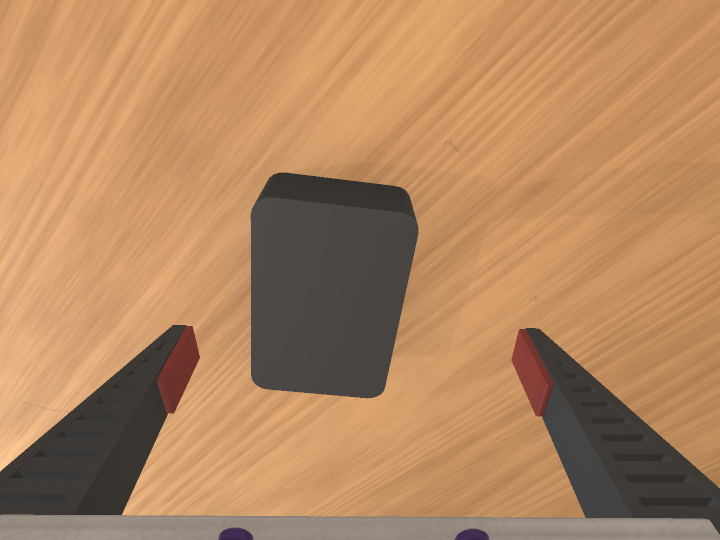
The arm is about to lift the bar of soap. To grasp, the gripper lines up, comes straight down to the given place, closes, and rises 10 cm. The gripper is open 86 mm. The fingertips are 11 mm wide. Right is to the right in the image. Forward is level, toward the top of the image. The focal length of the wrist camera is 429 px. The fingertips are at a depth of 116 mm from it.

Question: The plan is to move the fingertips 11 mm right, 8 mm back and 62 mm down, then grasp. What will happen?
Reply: A finger hits the bar of soap on the way in.
